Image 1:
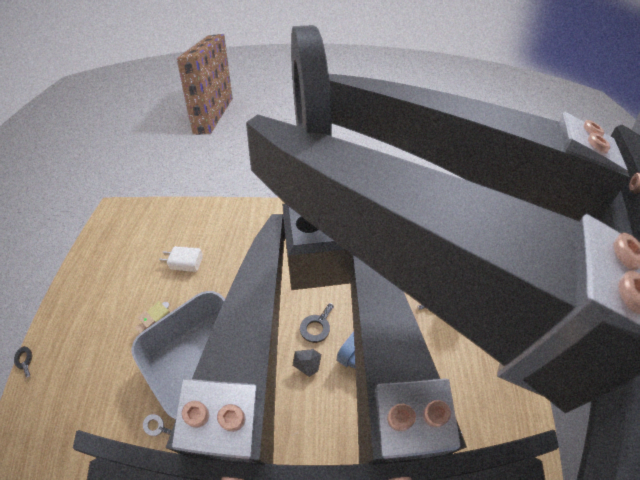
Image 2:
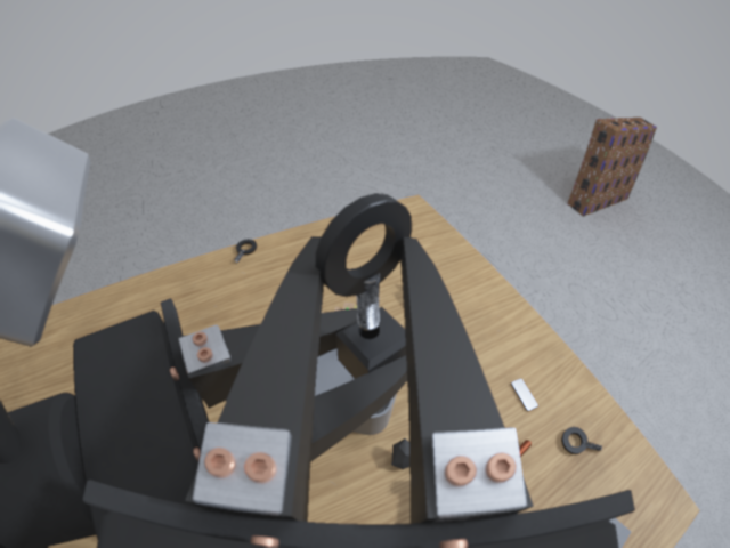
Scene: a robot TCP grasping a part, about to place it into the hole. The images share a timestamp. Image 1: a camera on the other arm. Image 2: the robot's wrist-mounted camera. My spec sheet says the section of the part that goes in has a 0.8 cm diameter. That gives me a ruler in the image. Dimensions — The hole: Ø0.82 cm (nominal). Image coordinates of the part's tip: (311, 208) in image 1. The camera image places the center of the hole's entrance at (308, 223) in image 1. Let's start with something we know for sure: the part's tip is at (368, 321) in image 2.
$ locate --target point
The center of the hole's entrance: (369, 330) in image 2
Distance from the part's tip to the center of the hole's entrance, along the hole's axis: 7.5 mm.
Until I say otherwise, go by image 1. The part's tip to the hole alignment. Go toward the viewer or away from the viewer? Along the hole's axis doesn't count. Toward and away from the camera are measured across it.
Away

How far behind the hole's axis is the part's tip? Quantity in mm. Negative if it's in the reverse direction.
-1.1

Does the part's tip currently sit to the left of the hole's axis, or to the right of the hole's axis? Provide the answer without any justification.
Right

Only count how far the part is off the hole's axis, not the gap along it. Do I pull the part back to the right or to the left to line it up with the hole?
left

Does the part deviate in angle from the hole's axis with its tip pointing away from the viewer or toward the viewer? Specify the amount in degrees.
2° away

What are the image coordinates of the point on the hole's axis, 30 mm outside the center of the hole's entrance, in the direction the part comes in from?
(307, 140)

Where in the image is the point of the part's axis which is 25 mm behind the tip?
(309, 136)

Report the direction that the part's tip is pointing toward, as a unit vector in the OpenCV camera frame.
[0.02, 0.64, 0.76]

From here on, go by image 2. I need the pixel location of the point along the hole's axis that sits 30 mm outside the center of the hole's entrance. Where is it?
(371, 275)

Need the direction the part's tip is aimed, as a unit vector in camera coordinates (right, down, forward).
[0.03, 0.70, 0.71]

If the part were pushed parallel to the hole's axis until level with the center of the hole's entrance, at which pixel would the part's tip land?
(367, 333)

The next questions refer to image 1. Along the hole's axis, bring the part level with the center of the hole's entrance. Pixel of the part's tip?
(311, 226)
